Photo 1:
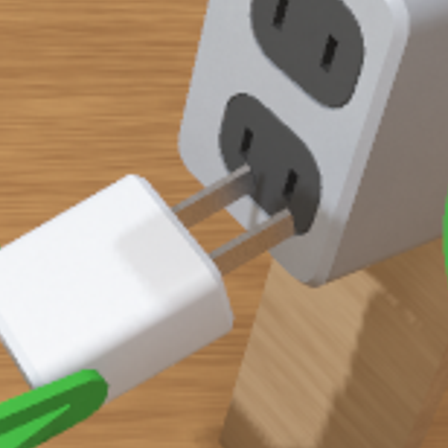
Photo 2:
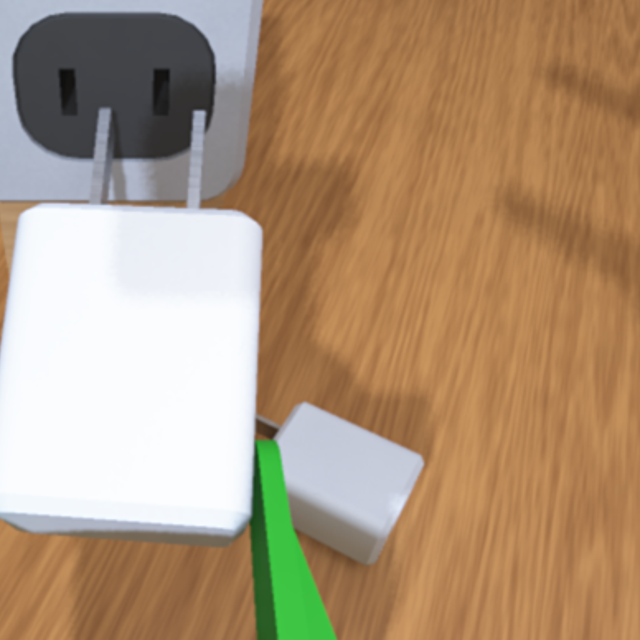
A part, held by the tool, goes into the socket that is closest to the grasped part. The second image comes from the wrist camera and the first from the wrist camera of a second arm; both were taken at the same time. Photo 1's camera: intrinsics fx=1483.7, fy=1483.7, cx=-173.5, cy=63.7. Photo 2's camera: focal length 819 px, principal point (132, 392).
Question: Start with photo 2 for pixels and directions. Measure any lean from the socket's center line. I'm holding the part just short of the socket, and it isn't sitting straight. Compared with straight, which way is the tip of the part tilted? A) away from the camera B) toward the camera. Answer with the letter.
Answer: B
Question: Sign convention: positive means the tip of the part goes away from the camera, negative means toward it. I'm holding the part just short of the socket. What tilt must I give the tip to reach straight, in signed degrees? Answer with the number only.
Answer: 23
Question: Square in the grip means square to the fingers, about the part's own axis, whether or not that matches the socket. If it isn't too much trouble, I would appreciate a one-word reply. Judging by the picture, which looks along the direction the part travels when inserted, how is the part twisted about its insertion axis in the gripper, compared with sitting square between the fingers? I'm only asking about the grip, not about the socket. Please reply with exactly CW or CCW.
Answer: CCW
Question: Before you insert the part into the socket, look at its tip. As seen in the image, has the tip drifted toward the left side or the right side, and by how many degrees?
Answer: The right side, 4 degrees
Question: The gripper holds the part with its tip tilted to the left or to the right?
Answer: The tip is tilted to the right.
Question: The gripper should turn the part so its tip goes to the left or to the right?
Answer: So the tip goes to the left.
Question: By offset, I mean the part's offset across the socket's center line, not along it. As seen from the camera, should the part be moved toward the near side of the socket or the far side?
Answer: near
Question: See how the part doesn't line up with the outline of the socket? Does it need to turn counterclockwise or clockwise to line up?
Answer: clockwise
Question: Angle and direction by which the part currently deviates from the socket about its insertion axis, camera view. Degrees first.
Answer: 2° counterclockwise
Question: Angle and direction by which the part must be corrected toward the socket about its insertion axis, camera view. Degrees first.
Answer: 2° clockwise
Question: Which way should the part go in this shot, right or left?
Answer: It should go left.
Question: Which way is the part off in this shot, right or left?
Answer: It's off to the right.
